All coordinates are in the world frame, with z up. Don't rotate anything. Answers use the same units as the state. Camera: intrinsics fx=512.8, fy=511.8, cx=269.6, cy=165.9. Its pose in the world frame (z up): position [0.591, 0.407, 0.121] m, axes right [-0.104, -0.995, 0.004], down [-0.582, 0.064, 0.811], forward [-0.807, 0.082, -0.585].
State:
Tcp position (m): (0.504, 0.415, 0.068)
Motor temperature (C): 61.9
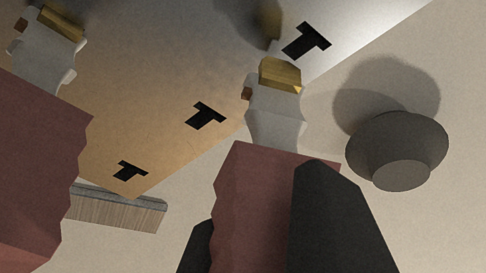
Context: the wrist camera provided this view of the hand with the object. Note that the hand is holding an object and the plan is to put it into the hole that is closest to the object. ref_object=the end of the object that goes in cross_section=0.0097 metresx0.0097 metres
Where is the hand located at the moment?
(0.504, 0.415, 0.068)
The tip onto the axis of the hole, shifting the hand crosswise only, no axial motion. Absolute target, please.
(0.507, 0.408, 0.068)
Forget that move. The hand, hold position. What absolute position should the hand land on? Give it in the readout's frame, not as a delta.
(0.504, 0.415, 0.068)
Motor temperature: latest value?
61.9 C
